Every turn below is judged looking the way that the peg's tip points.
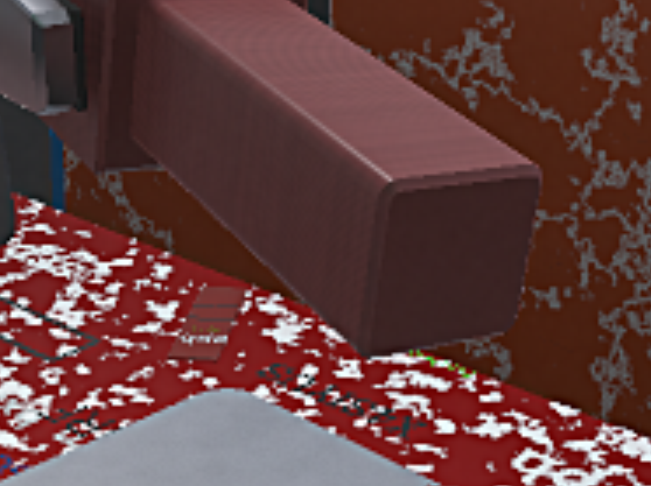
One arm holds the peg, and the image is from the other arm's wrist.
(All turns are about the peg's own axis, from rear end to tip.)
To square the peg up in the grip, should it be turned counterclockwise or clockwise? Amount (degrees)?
clockwise, 6°
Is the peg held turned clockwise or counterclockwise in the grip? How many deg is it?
counterclockwise, 6°
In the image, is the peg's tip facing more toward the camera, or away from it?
toward
